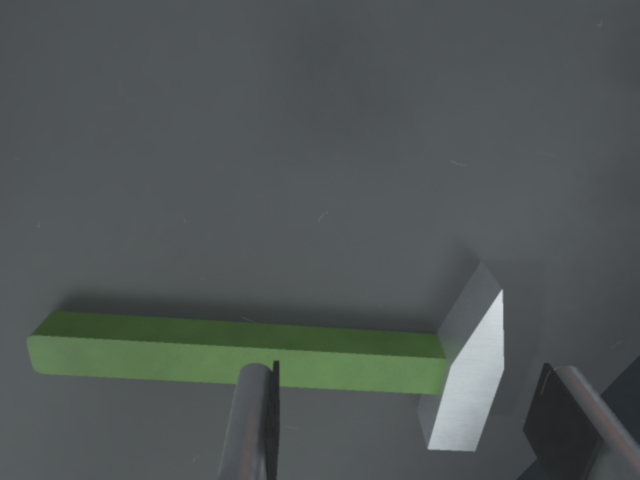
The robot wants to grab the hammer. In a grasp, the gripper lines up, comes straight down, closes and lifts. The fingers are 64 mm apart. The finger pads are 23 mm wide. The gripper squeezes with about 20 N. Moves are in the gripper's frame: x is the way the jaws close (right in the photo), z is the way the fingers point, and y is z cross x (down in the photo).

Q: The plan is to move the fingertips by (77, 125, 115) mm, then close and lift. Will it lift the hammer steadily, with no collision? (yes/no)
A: yes

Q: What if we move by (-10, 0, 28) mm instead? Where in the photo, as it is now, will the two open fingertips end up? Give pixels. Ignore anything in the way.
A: (250, 326) and (457, 328)

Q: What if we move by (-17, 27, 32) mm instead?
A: (235, 384) and (422, 386)
